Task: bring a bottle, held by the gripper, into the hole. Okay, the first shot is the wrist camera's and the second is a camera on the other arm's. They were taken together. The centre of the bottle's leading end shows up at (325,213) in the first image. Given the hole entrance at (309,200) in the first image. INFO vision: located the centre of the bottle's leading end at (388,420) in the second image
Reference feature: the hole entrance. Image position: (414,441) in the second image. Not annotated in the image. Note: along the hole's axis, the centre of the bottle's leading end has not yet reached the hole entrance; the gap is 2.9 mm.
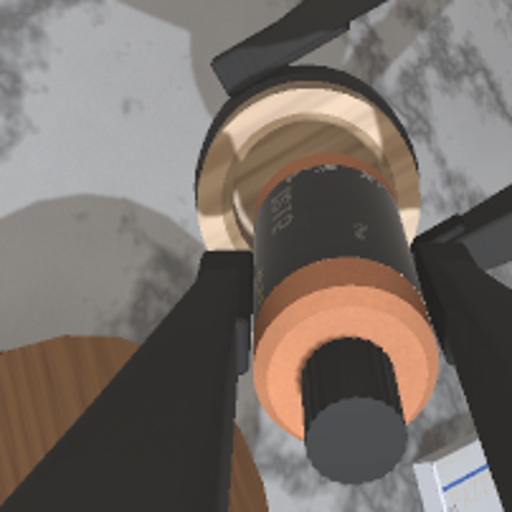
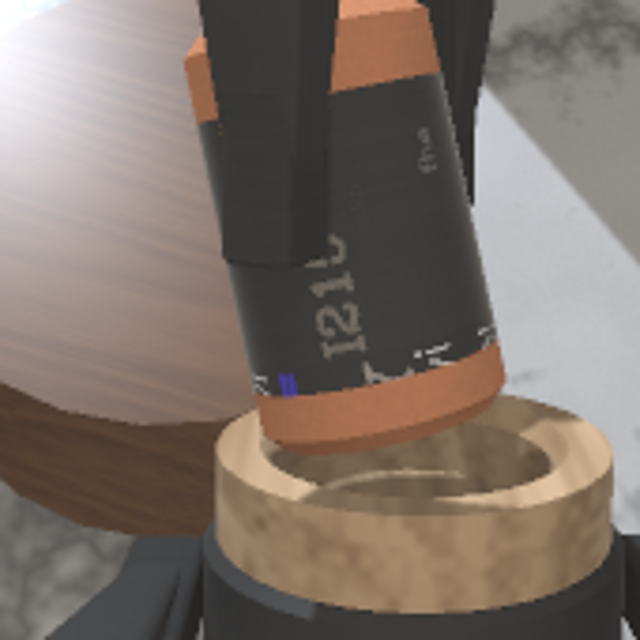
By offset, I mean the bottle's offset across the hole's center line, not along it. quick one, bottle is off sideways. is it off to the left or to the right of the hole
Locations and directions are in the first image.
to the right
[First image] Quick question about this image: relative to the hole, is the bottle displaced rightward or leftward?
It's displaced rightward.
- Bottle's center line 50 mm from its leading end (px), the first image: (351,401)
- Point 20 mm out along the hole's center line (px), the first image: (313,233)
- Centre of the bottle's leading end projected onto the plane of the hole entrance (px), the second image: (388,446)
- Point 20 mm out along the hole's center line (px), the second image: (416,264)
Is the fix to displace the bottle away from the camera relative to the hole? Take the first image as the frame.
No
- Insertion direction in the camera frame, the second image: [-0.01, 1.00, 0.09]
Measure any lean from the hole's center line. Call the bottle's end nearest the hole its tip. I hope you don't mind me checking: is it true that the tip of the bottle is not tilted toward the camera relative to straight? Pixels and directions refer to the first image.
No
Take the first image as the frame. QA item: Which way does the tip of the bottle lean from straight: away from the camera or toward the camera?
The tip leans 14° toward the camera.
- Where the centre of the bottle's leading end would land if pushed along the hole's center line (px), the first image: (324,209)
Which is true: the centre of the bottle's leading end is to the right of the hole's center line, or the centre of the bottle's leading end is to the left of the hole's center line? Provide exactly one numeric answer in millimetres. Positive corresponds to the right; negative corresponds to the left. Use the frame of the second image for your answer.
-2.9
